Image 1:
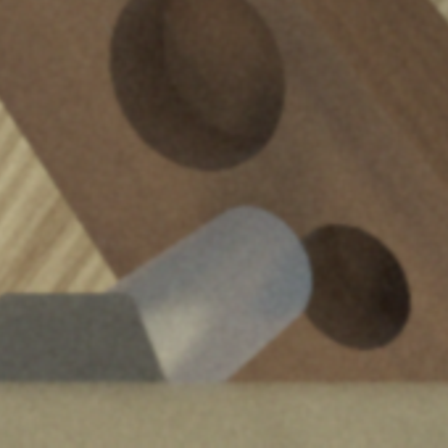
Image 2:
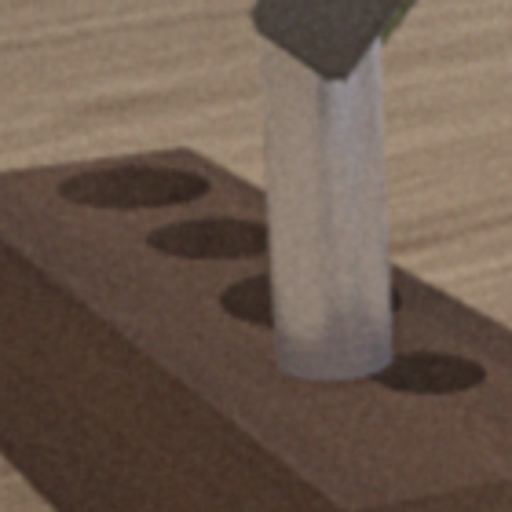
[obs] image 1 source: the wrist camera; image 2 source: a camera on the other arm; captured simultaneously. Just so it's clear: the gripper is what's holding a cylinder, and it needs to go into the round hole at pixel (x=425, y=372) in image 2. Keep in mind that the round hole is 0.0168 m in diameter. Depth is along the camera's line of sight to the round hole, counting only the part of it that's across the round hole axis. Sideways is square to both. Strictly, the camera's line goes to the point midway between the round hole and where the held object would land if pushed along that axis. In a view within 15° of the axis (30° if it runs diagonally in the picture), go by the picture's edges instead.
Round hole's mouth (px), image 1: [349, 286]
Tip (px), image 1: [256, 266]
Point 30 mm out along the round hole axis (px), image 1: [262, 384]
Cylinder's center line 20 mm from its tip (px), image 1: [186, 319]
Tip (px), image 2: [333, 359]
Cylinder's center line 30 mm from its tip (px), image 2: [324, 154]
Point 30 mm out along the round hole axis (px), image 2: [431, 166]
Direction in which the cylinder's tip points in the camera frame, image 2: [0.06, 0.94, 0.33]
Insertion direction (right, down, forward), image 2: [0.01, 0.94, 0.35]
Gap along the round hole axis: 0.6 mm
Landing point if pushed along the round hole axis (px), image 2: [333, 363]
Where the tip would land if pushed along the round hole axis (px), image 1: [258, 265]
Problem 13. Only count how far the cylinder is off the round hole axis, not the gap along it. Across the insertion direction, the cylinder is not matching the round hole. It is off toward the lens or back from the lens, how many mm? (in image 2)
Back from the lens, 2.8 mm.
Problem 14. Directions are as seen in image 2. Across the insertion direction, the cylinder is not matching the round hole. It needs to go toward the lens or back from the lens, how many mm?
Toward the lens, 2.8 mm.
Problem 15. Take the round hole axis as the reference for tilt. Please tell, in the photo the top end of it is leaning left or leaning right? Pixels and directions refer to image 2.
left
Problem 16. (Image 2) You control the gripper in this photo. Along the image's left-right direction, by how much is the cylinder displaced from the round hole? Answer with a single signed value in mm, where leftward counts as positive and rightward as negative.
+13.0 mm
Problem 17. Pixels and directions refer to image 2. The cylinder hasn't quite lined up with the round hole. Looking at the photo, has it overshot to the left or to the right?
It has overshot to the left.
